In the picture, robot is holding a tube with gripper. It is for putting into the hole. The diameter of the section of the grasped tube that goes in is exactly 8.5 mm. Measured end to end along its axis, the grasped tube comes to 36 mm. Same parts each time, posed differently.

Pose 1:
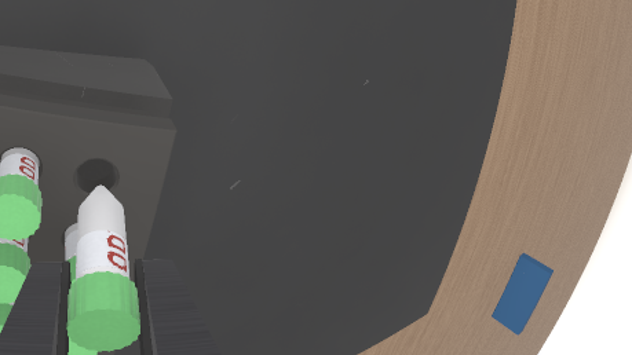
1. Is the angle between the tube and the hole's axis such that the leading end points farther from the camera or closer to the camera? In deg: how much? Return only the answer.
Closer, 6°
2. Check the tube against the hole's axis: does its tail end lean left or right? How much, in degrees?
Left, 4°

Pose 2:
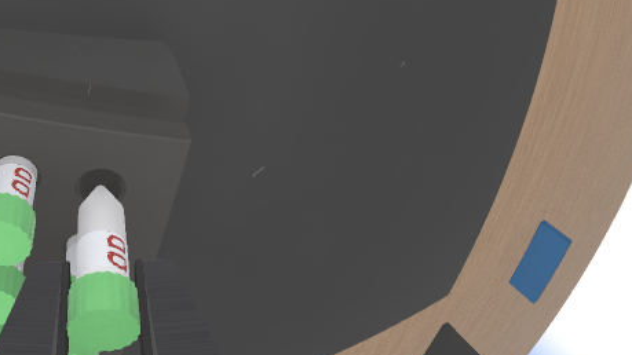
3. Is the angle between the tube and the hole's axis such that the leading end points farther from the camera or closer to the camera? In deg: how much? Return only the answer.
0°
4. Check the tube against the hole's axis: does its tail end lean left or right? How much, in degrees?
0°
